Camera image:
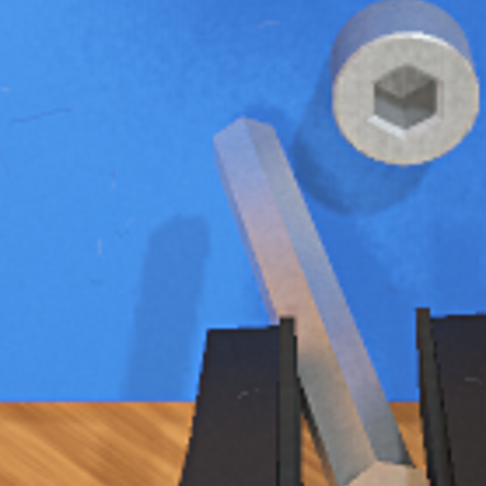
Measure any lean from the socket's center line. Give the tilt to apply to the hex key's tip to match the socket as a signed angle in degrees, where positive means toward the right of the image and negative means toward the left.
+14°
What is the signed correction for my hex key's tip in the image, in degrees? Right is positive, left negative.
14°
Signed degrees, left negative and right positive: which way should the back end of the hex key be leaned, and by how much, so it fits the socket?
-14°
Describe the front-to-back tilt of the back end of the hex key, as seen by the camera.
Leaning away from the camera
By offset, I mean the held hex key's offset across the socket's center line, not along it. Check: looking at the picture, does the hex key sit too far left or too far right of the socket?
Too far left
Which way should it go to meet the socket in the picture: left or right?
Right
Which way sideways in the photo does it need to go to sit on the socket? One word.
right
